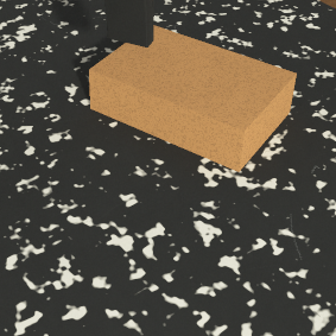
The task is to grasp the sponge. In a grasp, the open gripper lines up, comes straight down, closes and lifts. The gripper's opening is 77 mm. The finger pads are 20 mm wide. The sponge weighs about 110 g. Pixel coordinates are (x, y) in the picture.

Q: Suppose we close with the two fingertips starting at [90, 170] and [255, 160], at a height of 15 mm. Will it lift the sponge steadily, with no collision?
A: No
